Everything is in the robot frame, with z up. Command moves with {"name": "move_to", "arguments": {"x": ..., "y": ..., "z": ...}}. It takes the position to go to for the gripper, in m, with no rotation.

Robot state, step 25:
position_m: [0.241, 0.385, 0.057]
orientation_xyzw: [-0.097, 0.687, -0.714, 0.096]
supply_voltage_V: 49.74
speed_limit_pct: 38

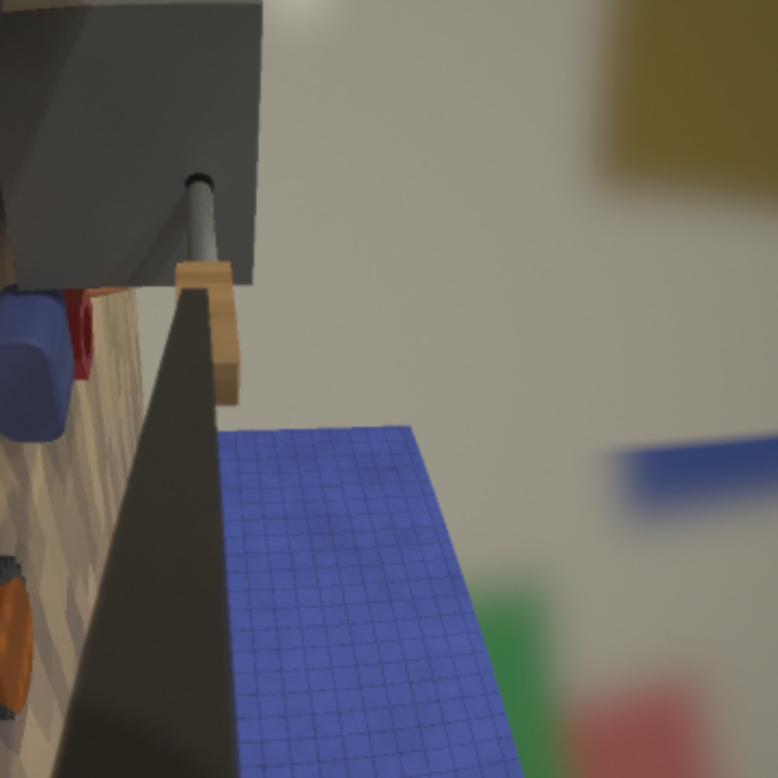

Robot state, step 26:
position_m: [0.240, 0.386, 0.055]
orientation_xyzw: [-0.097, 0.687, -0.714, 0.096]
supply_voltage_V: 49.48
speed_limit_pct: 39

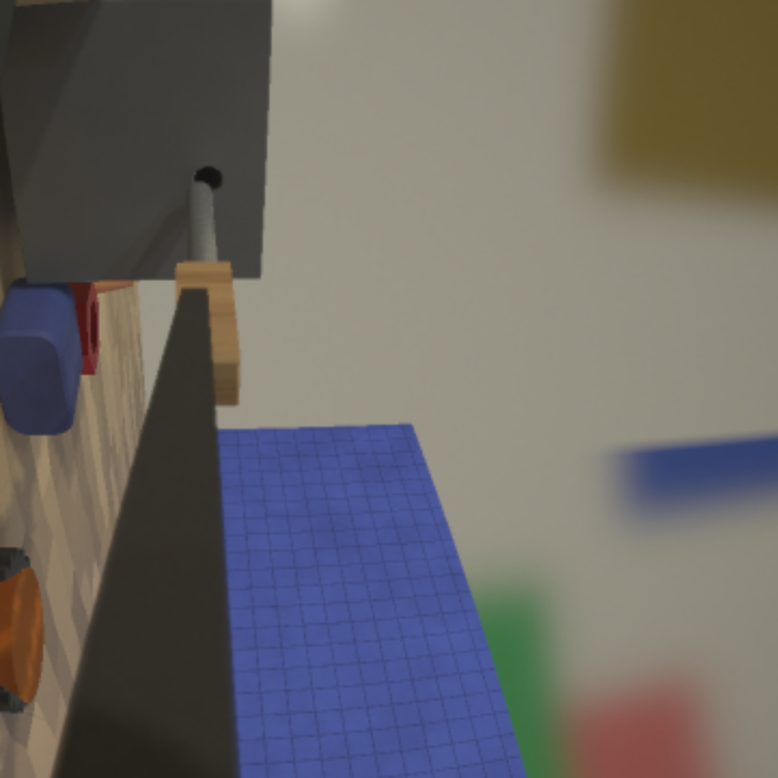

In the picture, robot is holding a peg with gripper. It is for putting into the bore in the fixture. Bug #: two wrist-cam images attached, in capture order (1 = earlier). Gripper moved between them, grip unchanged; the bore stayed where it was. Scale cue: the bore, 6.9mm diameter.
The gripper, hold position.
{"name": "move_to", "arguments": {"x": 0.240, "y": 0.386, "z": 0.055}}
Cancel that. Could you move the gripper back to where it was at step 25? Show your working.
Now at [0.240, 0.386, 0.055]
Move by [0.001, -0.001, 0.002]
x: 0.240 + 0.001 = 0.241
y: 0.386 - 0.001 = 0.385
z: 0.055 + 0.002 = 0.057
So: {"name": "move_to", "arguments": {"x": 0.241, "y": 0.385, "z": 0.057}}
